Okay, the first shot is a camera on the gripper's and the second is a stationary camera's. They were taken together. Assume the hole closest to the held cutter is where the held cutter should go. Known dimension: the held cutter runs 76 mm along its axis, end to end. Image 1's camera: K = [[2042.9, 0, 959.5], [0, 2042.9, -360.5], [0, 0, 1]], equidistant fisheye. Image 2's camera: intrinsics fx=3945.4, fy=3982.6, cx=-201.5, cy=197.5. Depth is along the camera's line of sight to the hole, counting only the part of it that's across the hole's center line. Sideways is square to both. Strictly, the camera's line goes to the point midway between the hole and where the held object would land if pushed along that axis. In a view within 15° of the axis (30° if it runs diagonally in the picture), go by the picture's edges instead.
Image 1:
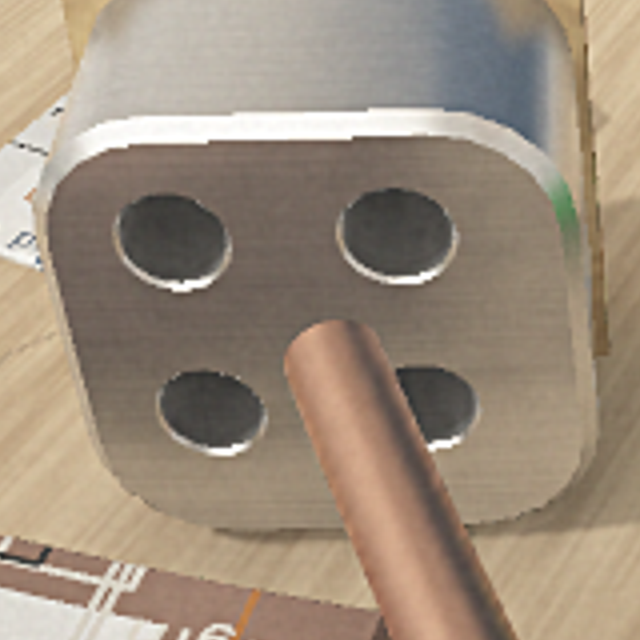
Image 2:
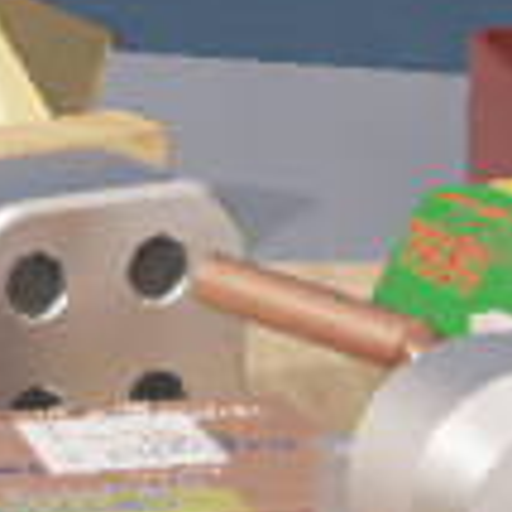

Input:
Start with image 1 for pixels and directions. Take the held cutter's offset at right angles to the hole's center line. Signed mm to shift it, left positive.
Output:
-4.2 mm

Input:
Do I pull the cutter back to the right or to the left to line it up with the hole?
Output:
right

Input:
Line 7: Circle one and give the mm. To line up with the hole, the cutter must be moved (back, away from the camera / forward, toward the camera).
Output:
Back, away from the camera, 2.7 mm

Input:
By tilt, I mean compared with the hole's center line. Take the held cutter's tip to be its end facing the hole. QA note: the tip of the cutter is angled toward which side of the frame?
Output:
Left

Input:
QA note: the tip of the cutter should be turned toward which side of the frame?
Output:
Right

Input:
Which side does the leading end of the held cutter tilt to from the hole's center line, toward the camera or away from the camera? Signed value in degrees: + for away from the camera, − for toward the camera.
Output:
-1
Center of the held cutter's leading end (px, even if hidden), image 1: [330, 351]
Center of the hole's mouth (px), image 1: [396, 236]
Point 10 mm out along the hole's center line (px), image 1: [390, 315]
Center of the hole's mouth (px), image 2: [159, 268]
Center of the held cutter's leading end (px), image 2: [206, 277]
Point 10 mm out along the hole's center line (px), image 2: [197, 286]
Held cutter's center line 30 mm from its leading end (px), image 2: [391, 340]
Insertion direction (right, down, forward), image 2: [-0.42, -0.21, 0.88]
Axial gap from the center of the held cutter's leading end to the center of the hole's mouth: 18.2 mm
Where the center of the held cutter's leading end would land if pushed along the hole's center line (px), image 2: [136, 246]
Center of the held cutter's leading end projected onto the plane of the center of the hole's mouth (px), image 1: [347, 202]
